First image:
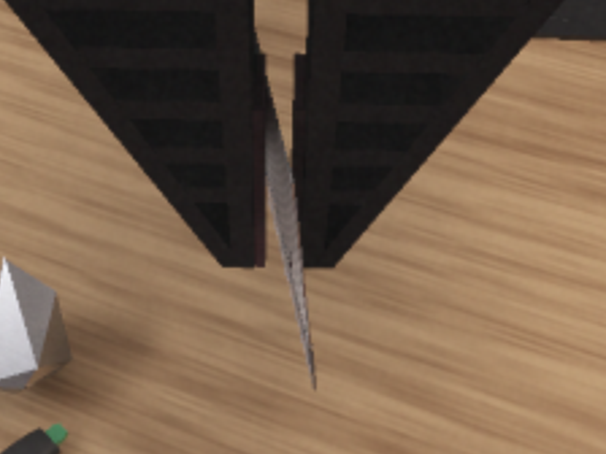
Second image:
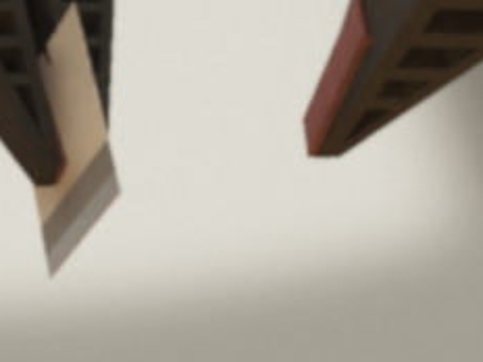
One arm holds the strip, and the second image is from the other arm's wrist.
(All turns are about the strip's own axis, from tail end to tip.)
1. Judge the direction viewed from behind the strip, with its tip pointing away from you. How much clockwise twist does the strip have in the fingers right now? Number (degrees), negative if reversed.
-12
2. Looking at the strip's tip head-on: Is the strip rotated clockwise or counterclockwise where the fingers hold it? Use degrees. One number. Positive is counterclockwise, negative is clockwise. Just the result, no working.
-12
